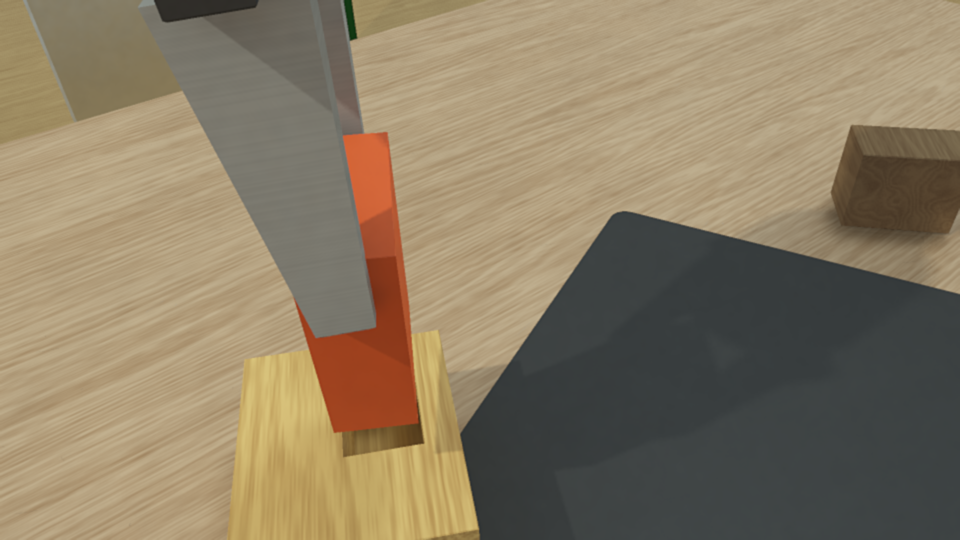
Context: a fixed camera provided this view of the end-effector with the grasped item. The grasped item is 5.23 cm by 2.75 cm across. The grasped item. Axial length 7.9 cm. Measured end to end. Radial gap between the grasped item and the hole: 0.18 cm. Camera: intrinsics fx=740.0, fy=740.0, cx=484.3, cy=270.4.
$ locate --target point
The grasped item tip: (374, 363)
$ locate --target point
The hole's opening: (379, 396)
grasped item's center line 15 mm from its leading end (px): (369, 337)
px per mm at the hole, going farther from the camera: 1.8
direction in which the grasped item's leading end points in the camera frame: [0.01, 0.68, 0.73]
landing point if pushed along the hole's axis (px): (387, 438)
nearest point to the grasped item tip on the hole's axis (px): (365, 321)
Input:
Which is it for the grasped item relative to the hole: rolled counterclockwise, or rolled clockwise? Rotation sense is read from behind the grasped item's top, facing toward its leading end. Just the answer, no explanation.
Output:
clockwise
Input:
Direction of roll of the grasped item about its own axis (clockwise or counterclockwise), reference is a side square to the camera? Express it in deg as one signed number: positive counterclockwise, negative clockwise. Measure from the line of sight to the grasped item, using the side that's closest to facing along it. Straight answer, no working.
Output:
-7
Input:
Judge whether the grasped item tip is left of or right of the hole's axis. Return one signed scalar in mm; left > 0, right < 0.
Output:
-0.4
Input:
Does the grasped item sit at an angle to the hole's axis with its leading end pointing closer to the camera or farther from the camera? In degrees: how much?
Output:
farther, 9°
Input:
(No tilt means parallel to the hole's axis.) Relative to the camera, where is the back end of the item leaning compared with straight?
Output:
Toward the camera
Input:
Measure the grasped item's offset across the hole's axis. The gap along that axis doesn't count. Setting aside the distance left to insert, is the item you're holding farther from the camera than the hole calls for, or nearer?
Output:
Nearer
